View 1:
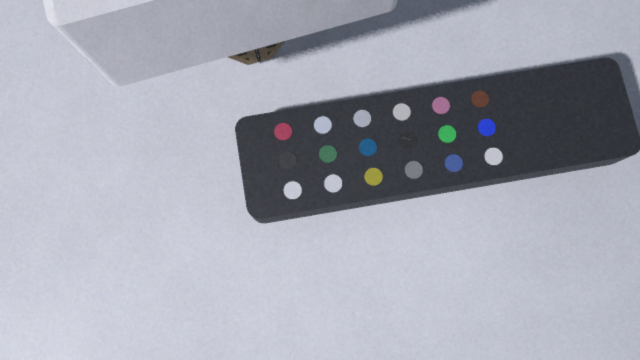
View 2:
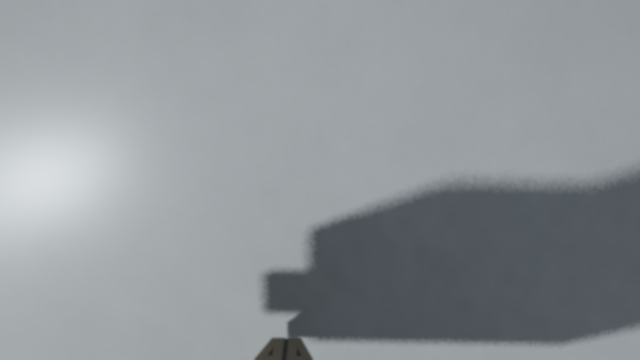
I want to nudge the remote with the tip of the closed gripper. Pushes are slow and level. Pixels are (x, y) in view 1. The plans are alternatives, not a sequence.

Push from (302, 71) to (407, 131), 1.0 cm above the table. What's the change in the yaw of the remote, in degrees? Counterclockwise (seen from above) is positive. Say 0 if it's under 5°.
7

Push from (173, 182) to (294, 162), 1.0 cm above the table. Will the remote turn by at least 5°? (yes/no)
no

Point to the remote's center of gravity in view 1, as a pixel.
(433, 141)

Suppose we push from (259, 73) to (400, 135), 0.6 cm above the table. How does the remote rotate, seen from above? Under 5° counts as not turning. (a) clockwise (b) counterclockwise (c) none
b

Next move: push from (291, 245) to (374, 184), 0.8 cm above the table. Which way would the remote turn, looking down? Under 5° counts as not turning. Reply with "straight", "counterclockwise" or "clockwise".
clockwise

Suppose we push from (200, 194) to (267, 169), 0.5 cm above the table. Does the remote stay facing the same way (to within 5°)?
Yes

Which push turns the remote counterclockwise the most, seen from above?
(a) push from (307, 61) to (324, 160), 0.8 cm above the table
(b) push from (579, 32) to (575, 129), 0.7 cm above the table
(a)
